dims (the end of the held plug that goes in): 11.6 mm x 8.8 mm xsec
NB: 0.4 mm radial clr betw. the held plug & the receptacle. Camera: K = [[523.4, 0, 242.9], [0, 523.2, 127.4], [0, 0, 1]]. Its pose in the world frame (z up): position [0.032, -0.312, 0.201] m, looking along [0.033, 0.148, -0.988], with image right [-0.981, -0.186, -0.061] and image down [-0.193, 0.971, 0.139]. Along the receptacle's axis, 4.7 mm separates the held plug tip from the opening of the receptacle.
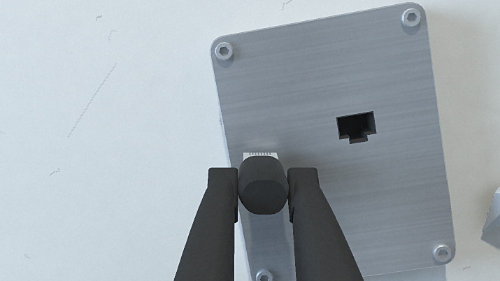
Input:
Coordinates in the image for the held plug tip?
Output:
(259, 161)
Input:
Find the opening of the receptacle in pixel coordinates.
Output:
(356, 125)
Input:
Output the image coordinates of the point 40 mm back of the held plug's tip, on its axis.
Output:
(264, 196)
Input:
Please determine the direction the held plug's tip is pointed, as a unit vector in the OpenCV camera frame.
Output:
[0.00, -0.18, 0.98]
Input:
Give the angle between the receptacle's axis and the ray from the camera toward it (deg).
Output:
12°
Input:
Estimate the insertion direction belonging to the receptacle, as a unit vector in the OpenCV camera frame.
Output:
[0.06, -0.14, 0.99]
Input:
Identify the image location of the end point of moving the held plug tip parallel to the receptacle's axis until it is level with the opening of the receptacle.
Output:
(260, 159)
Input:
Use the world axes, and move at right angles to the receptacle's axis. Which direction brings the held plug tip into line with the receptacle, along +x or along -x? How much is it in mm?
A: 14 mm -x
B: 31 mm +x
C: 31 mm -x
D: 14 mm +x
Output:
C
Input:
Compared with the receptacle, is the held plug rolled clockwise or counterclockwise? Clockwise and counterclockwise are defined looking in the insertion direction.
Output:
Clockwise
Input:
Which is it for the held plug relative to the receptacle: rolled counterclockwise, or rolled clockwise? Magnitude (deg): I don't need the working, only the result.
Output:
Clockwise, 10°
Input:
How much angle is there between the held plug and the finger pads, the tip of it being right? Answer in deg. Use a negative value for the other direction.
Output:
0
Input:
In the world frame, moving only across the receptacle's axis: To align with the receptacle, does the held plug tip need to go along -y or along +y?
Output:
-y
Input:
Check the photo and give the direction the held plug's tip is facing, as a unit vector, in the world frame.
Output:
[0.07, -0.03, -1.00]
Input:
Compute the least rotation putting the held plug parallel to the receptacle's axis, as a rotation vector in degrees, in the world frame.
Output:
[1, 4, 0]
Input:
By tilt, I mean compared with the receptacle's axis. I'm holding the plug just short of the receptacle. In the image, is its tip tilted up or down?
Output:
Up
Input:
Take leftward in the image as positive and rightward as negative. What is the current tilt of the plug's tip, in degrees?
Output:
3°
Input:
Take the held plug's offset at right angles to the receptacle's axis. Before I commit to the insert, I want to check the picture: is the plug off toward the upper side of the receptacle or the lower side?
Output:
It's off toward the lower side in the picture.
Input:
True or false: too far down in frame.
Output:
True
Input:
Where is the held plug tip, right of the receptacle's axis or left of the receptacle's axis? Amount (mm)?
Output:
Left, 34 mm
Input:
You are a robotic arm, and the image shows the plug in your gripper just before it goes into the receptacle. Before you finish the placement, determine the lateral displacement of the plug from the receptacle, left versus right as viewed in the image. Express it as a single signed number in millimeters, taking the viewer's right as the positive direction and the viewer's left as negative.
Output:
-34 mm
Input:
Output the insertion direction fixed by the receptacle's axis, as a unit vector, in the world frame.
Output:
[0.00, 0.00, -1.00]
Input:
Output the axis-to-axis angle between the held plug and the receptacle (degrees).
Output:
4°
